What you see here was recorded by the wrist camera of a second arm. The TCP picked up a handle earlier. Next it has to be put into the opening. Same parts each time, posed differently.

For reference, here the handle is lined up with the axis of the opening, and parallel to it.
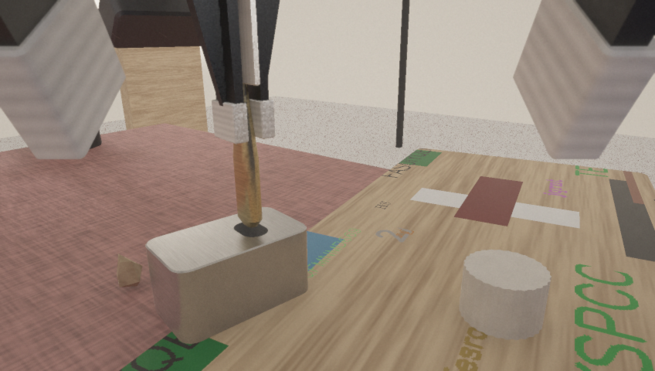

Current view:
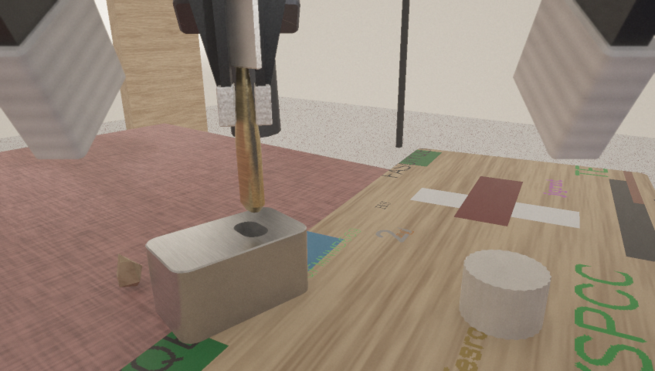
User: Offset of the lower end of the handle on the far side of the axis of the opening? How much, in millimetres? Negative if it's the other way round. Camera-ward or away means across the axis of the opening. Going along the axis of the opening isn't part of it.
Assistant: 3.1
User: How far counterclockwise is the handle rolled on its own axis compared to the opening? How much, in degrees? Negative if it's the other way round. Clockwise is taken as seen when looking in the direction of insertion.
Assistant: 0
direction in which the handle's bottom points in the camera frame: [0.01, 0.94, 0.33]

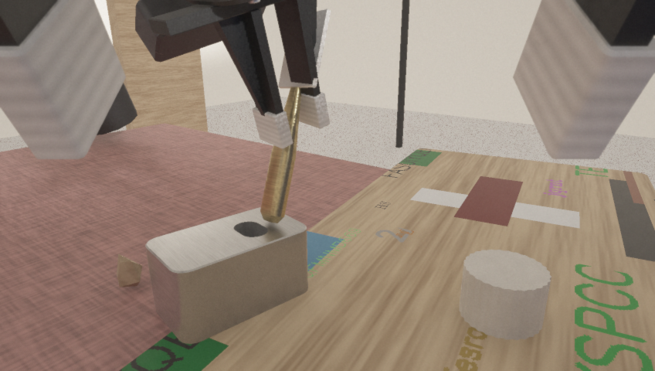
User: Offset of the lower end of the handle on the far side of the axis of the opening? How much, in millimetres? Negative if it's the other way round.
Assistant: 3.6
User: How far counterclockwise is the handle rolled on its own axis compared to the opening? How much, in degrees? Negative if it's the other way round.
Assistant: 0
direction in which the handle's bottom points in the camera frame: [-0.19, 0.98, 0.03]
